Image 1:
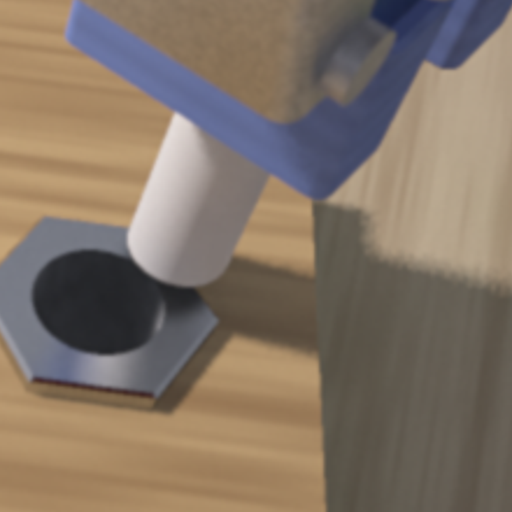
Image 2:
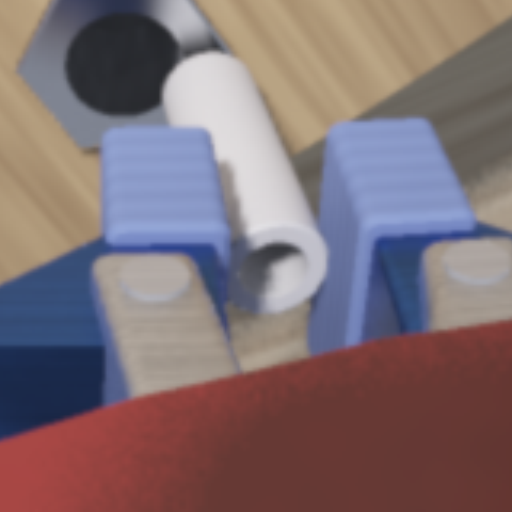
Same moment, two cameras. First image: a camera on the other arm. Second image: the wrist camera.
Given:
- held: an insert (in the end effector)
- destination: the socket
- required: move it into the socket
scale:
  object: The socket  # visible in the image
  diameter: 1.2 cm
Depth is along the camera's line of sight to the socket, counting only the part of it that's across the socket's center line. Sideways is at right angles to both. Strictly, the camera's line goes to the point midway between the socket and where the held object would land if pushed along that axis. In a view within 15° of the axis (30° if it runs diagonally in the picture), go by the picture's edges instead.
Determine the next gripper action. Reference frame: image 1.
Swing the insert's rear end 4.1° towards the camera, pivoting on its tip. Shift the insert 5.1 mm left and 7.1 mm towards the camera. Then push it straight in.
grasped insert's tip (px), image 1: (178, 247)
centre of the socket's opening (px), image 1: (97, 301)
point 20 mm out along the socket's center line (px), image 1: (149, 147)
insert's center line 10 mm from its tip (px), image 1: (212, 167)
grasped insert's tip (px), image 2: (209, 94)
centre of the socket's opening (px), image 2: (124, 65)
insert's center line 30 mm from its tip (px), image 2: (272, 265)
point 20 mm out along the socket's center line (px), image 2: (132, 168)
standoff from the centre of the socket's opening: 2.2 mm
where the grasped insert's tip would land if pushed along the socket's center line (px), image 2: (207, 83)
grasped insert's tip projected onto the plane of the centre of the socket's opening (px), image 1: (172, 262)
